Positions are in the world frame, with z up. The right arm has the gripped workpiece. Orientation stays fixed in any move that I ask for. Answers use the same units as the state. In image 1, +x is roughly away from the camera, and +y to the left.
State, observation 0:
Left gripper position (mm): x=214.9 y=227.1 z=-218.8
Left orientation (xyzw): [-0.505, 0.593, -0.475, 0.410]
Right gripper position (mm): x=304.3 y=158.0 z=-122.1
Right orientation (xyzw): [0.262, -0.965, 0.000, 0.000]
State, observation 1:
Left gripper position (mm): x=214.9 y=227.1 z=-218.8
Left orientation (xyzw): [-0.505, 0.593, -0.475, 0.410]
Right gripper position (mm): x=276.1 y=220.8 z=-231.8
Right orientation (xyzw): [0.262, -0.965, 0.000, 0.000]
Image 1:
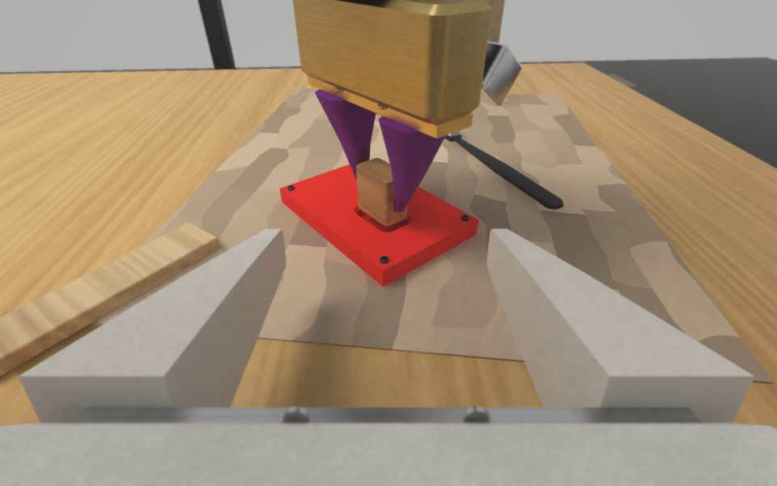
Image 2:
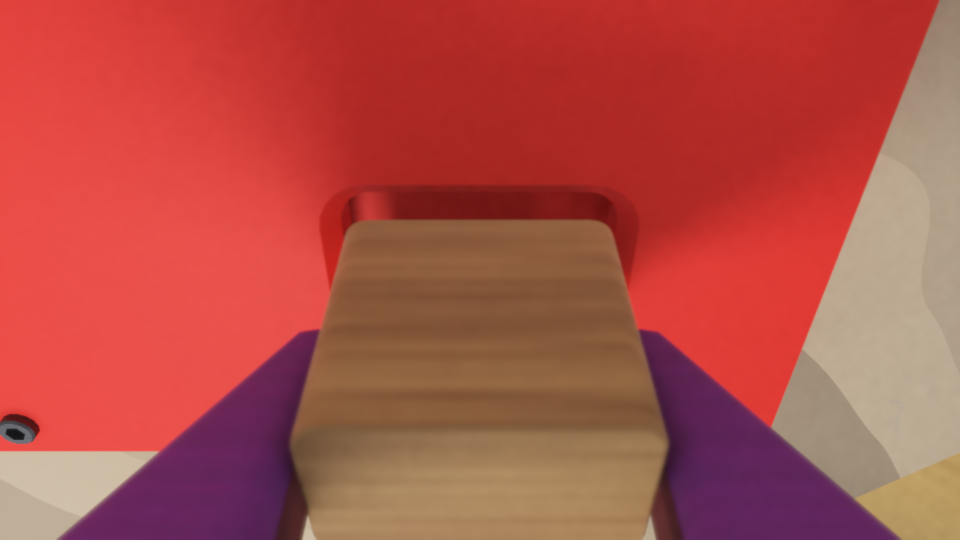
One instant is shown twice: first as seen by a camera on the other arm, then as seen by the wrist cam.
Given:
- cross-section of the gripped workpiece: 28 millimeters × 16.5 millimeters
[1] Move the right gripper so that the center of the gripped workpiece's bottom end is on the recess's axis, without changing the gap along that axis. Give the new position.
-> x=276.1 y=220.8 z=-231.8
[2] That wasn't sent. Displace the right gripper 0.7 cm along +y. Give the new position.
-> x=276.1 y=227.8 z=-231.8
